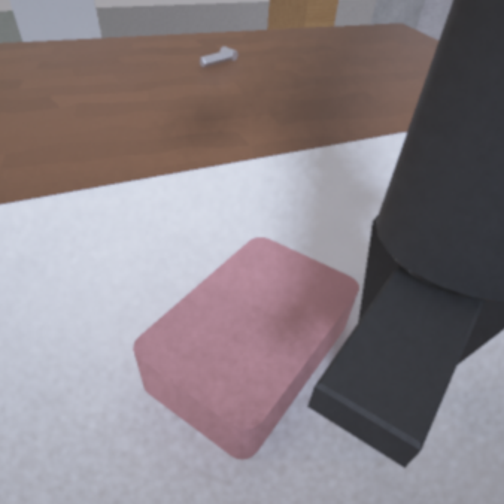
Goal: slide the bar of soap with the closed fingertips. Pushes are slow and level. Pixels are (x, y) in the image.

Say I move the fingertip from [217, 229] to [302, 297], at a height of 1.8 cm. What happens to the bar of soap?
It slides, and turns clockwise by about 40° (seen from above).
